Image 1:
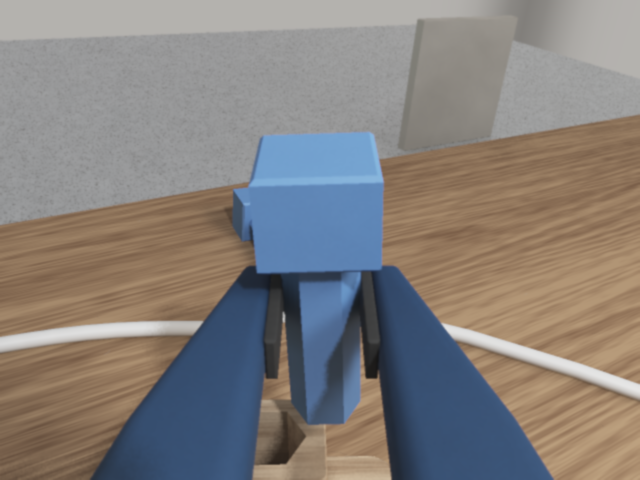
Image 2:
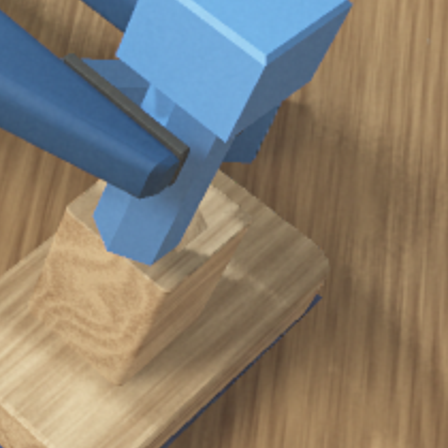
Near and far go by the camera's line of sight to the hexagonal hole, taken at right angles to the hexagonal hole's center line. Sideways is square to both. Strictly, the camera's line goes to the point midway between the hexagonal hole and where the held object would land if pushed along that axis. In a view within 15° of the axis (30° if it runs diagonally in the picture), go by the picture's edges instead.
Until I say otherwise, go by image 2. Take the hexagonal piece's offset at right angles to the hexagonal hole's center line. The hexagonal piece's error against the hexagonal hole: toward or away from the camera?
Toward

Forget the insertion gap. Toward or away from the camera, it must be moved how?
Away from the camera

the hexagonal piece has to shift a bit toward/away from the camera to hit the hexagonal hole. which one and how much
away, 15 mm

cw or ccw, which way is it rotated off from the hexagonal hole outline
cw

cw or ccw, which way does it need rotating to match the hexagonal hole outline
ccw

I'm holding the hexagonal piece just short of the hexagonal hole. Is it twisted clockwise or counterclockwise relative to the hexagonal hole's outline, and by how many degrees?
Clockwise, 2 degrees.

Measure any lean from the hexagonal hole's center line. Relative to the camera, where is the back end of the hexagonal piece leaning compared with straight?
Away from the camera

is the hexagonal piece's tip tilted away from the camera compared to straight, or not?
no

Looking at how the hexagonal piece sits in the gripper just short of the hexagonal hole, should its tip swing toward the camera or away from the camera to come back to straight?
Its tip should swing 2° away from the camera.

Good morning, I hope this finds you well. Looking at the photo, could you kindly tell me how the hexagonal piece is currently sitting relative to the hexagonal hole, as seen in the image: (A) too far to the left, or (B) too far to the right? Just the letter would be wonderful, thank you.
A

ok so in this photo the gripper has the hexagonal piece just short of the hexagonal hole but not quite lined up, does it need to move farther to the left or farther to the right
farther to the right
